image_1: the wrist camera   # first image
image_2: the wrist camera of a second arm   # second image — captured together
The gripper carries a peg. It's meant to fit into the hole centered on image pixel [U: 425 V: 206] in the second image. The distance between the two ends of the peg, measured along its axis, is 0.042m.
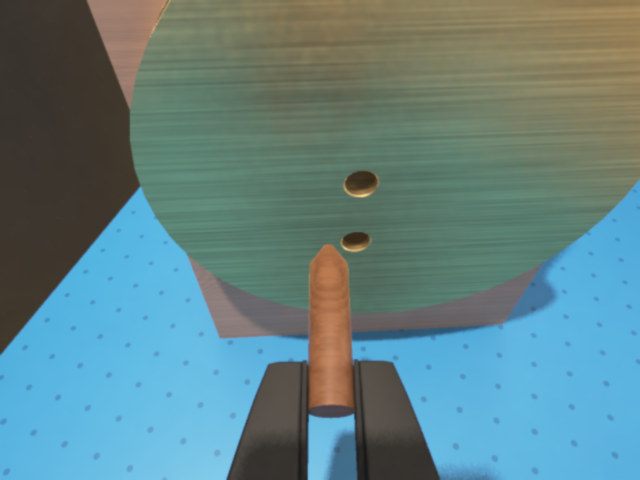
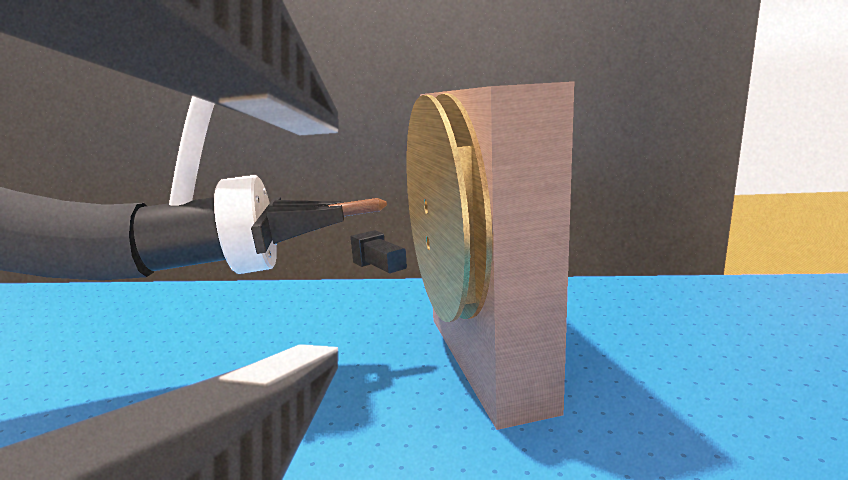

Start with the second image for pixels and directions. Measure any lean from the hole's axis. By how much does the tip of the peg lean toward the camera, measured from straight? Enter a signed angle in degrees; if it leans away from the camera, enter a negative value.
3.4°
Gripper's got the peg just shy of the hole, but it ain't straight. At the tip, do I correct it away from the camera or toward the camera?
Away
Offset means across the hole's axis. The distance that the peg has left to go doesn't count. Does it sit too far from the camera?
Yes.
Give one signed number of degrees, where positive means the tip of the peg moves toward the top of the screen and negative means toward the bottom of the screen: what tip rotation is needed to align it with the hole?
-2.2
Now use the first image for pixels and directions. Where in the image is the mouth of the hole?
[361, 184]
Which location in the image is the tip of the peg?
[328, 247]
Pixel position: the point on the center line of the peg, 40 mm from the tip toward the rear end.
[331, 400]
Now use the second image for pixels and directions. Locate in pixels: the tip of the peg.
[386, 203]
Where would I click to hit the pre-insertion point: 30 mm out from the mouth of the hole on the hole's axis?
[385, 210]
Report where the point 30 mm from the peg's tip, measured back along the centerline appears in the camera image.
[346, 209]
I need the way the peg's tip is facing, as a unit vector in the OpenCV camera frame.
[0.98, -0.16, 0.14]
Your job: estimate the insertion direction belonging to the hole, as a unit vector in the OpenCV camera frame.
[0.97, -0.12, 0.20]
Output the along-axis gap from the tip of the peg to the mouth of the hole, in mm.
27.0 mm
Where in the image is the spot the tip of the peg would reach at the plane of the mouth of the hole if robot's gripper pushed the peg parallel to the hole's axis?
[421, 199]
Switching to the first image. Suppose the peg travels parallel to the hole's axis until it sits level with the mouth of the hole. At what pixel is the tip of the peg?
[322, 179]
